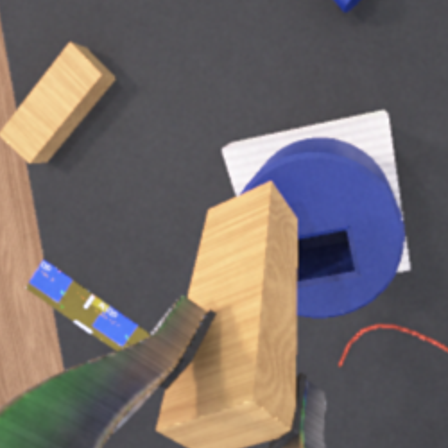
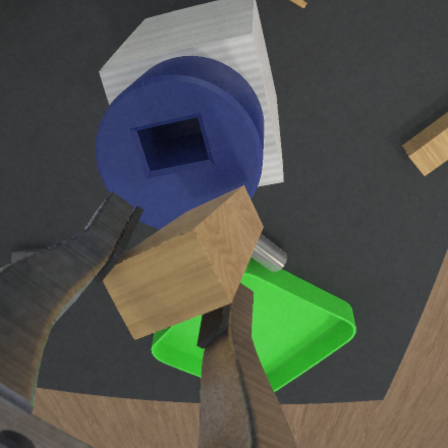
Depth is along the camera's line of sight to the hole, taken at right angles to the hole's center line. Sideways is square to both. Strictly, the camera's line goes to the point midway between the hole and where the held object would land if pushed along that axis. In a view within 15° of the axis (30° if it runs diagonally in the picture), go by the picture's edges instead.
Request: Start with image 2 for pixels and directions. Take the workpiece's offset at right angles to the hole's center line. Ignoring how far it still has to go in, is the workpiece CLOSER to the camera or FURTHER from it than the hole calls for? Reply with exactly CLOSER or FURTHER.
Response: FURTHER
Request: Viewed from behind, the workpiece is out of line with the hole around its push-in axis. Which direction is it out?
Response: Counterclockwise
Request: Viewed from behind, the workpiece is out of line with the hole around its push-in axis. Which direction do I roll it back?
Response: Clockwise
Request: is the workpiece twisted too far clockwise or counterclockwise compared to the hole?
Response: counterclockwise
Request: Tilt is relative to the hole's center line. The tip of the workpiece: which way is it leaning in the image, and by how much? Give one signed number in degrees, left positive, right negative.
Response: -10°
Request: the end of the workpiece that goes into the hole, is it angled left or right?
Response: right
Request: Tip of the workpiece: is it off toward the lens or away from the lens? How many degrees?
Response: Away from the lens, 18°
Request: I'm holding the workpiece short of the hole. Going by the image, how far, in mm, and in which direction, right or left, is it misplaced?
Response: 27.4 mm, right
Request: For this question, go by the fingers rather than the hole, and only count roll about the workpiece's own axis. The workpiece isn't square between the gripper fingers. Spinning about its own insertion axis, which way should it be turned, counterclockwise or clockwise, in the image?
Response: counterclockwise
